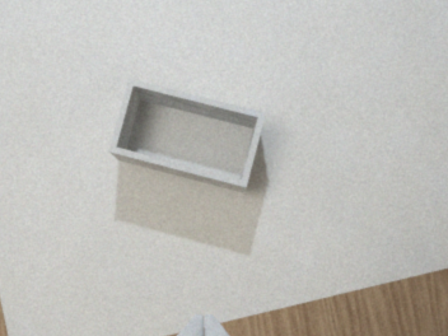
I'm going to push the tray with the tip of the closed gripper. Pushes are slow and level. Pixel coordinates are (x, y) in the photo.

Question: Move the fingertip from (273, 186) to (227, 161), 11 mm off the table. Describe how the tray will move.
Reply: It slides along with almost no turn.
